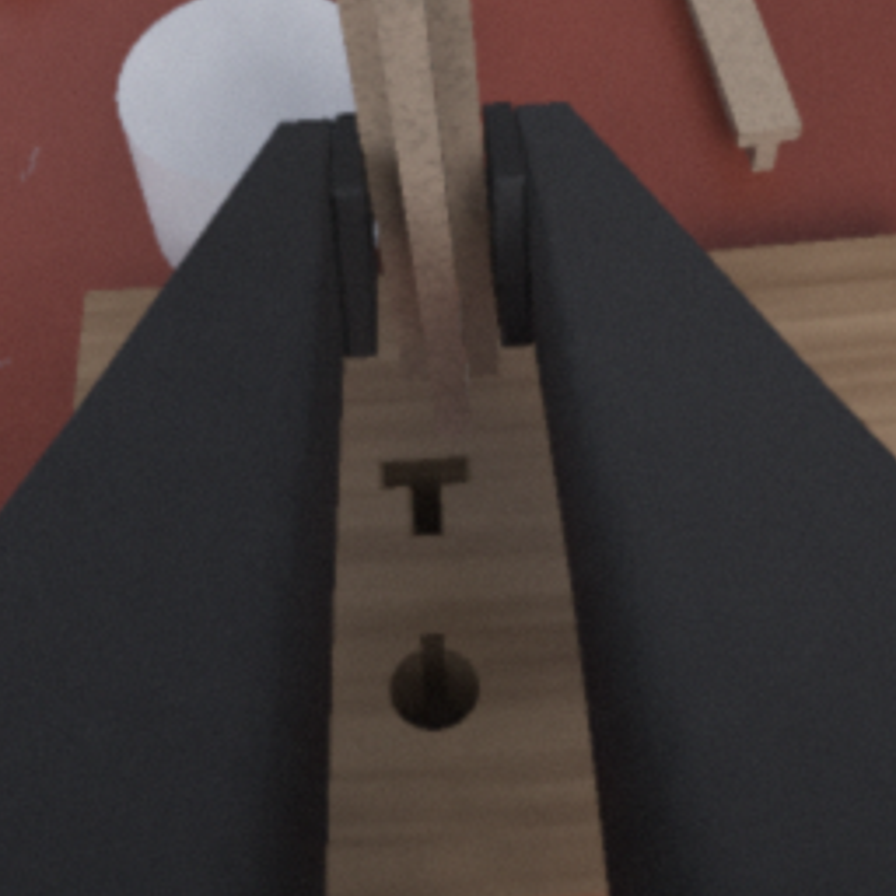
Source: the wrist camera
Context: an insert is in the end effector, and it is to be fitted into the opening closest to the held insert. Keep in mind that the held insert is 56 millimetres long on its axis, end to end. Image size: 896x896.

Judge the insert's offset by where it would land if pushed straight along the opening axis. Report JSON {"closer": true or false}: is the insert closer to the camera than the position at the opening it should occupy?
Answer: {"closer": true}
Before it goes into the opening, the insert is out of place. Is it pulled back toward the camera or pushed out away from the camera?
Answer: Pulled back
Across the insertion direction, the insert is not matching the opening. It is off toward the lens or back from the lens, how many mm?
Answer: Toward the lens, 1.6 mm.
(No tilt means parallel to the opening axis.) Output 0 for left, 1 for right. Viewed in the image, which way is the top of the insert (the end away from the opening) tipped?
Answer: 0
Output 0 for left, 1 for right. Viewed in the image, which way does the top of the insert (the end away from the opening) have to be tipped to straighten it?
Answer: 1
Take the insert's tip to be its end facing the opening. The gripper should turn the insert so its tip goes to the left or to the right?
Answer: So the tip goes to the left.
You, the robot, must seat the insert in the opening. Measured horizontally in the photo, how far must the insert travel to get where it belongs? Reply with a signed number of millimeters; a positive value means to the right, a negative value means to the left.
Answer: -3.3 mm
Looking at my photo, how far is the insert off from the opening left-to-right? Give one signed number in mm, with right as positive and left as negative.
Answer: +3.3 mm
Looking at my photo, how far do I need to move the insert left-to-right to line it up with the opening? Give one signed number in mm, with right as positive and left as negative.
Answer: -3.3 mm
